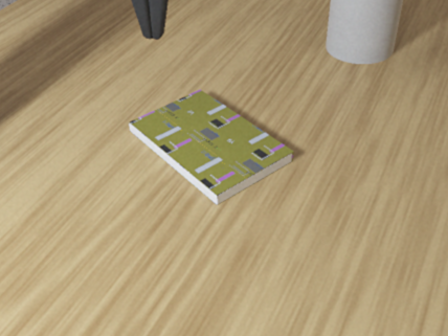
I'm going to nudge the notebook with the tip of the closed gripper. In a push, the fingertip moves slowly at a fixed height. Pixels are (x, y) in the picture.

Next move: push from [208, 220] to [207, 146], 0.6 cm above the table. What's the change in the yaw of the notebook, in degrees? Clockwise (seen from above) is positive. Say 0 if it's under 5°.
-19
